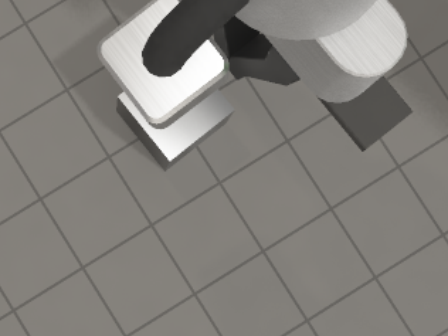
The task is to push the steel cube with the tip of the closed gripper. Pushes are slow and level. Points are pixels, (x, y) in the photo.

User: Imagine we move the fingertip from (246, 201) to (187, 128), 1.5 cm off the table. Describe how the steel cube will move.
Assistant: It slides along with almost no turn.
